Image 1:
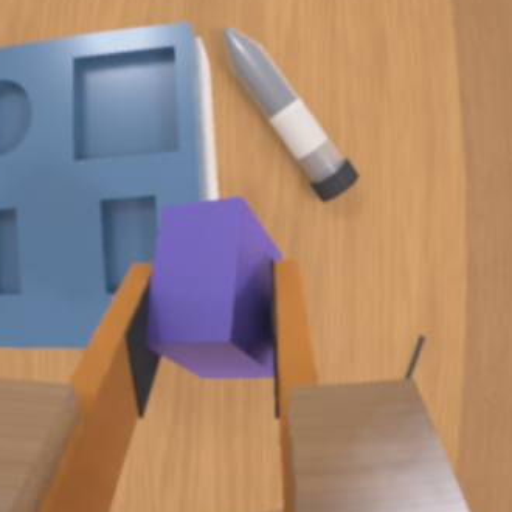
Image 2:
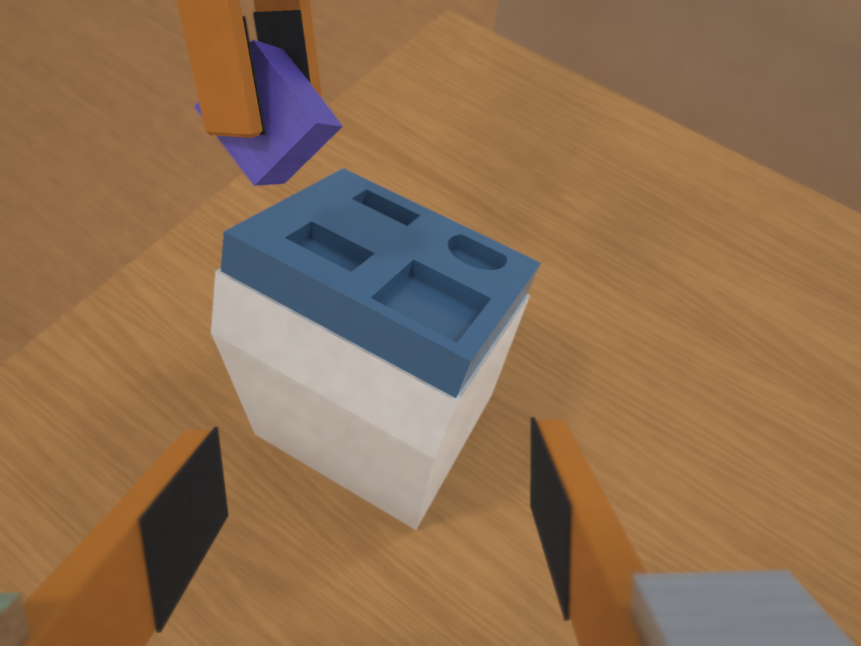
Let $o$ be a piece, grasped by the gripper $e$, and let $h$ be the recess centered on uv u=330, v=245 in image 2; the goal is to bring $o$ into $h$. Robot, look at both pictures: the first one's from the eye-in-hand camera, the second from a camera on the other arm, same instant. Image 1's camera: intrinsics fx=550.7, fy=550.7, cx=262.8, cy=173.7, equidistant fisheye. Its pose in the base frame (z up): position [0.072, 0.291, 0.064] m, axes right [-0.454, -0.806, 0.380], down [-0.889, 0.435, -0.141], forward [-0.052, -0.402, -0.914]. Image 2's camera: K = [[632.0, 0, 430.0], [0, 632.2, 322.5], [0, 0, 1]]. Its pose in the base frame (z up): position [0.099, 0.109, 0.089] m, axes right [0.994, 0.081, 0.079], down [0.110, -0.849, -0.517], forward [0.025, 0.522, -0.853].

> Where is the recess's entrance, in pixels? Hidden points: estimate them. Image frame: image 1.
(130, 245)
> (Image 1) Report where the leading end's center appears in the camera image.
(243, 316)
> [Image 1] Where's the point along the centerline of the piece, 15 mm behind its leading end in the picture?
(219, 293)
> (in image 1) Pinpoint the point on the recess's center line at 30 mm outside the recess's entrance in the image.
(103, 246)
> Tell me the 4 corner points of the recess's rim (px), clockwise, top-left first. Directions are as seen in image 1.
(99, 199), (155, 195), (162, 291), (106, 294)
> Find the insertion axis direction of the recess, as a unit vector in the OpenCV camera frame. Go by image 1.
[0.01, 0.12, 0.99]
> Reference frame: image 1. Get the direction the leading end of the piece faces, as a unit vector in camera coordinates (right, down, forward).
[0.32, 0.54, 0.78]
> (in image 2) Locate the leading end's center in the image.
(240, 147)
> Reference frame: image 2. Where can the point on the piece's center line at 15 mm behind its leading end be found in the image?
(270, 115)
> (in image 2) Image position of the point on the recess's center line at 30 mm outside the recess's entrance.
(343, 179)
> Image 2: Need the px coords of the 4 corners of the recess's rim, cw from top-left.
(284, 237), (311, 221), (375, 253), (351, 272)
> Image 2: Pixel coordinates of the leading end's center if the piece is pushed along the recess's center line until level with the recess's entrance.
(230, 261)
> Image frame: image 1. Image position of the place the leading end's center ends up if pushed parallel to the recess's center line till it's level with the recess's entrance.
(249, 297)
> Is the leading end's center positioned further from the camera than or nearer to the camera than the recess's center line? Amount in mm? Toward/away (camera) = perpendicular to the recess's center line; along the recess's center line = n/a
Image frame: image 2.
22.1 mm nearer
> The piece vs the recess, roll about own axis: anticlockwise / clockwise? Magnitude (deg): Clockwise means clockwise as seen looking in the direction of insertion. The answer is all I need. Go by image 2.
3° clockwise
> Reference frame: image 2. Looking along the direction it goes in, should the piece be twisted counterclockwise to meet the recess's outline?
Yes.
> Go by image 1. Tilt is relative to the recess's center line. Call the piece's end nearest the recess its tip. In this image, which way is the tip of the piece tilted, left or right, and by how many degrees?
Right, 18 degrees
